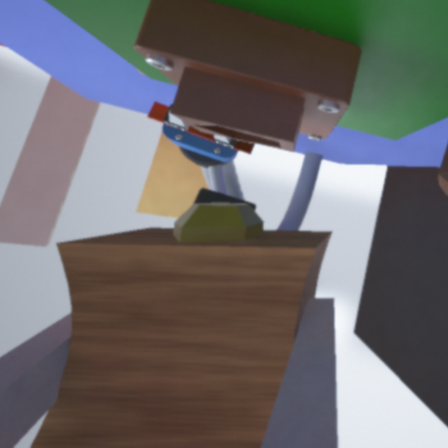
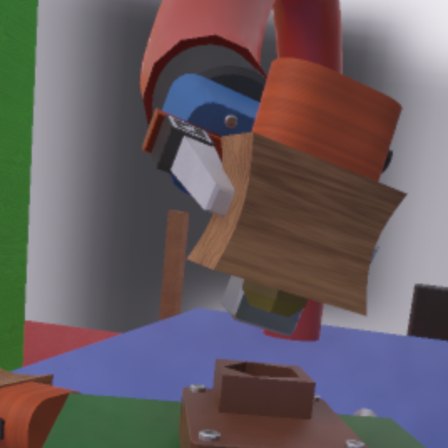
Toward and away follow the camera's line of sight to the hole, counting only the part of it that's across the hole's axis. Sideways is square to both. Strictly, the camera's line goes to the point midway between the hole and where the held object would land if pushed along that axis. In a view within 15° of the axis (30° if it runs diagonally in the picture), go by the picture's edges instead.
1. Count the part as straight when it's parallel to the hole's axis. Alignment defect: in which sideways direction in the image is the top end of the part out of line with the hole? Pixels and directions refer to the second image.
Right

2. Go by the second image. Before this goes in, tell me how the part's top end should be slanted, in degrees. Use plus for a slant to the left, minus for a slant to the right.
+11°

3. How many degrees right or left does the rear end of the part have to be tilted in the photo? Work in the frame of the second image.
11° left.

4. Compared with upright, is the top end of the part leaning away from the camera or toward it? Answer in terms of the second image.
away

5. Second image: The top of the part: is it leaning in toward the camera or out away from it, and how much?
Out away from the camera, 2 degrees

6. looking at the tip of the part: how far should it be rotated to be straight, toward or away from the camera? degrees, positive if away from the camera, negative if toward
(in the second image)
+2°
